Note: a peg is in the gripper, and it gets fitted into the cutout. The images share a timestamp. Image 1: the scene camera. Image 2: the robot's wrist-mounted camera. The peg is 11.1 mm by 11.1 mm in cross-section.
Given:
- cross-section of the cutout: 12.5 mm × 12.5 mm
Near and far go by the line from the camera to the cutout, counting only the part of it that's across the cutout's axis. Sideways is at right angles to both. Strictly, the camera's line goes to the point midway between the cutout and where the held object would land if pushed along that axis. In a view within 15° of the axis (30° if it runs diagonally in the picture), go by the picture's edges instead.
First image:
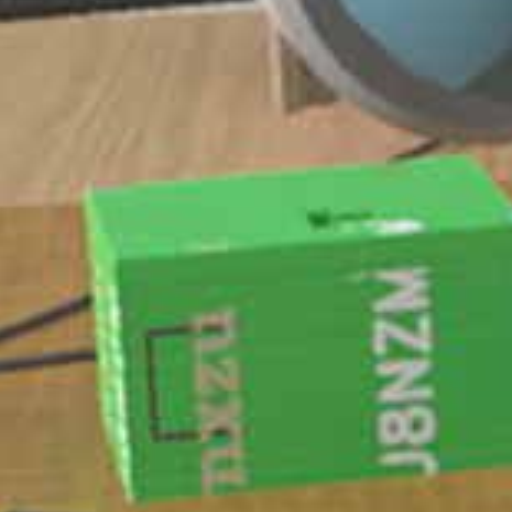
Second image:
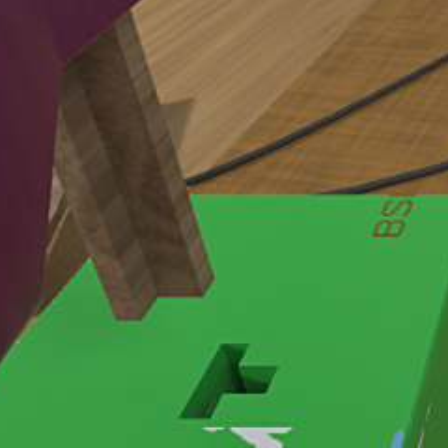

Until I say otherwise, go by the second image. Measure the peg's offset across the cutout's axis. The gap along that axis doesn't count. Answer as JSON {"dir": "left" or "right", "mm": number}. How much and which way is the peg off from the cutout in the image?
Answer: {"dir": "left", "mm": 3.8}

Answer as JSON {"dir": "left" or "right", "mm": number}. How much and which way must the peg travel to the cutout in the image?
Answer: {"dir": "right", "mm": 3.8}

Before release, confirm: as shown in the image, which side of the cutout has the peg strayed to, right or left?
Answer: Left
